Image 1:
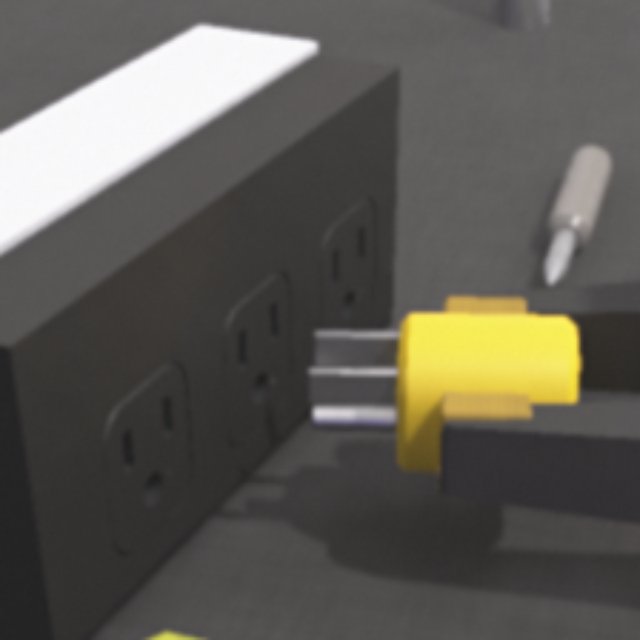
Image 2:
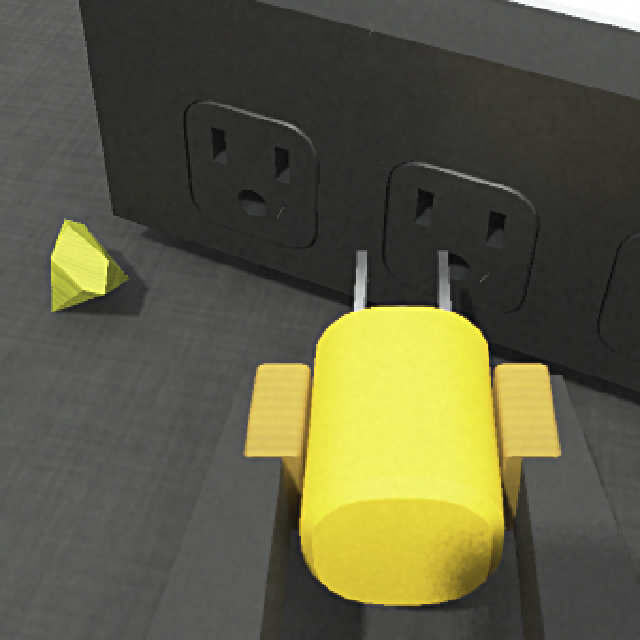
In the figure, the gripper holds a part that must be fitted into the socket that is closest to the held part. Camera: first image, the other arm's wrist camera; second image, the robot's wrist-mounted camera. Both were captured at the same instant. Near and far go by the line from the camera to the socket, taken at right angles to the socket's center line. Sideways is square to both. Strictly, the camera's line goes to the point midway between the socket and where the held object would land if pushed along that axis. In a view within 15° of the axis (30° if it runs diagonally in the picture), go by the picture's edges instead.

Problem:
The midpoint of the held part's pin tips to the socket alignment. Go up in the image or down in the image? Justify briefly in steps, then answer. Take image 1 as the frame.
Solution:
Tip at [311, 390], socket at [259, 360]
Gap along the axis ≈ 13.3 mm
Pushed straight in, it lands at [248, 375]
Its miss has a component of 17.5 px down in the image
Scale that way ≈ 5.38 px/mm
Offset = 17.5 / 5.38 = 3.3 mm
=> Up

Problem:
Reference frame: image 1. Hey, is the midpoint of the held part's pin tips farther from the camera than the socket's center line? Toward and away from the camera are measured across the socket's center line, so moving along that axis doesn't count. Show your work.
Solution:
Image 1: tip at [311, 390], socket at [259, 360]
Image 2: tip at [402, 287], socket at [456, 241]
Let g be the gap along the axis, d the offset away from image 1's camera, and s the offset downward in image 1
s ≈ 3.3 mm
In image 1 it looks 10.6 mm out along the axis: 0.9 g + 0.43 d = 10.6
In image 2 it looks -4.2 mm across the axis (right is positive): 0.96 d - 0.27 s = -4.2
Solving: g = 13.4 mm, d = -3.4 mm
=> No

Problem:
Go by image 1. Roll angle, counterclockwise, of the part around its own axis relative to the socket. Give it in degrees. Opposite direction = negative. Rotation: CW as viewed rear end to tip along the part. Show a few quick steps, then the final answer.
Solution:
Across its tip, its midline runs from [310, 352] to [312, 427]
Matched to the socket, that would run from [310, 350] to [312, 429]
So it's rolled about 4° counterclockwise
=> 4

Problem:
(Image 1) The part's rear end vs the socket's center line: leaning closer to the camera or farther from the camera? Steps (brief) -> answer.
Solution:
If it were straight, the part would be seen about 67° from end-on
It's seen about 85° from end-on
Its rear end leans 85 - 67 = 18° farther from the camera, so its tip points closer to the camera
=> Farther

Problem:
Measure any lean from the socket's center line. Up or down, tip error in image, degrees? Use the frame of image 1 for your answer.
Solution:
Down 12°
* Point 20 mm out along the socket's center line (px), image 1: [355, 382]
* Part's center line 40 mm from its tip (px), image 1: [529, 396]
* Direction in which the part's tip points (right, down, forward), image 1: [-1.00, -0.04, 0.07]
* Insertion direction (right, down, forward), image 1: [-0.90, -0.27, 0.35]
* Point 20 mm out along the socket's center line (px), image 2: [414, 319]
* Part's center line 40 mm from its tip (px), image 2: [402, 503]
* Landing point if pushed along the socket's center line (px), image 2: [430, 238]
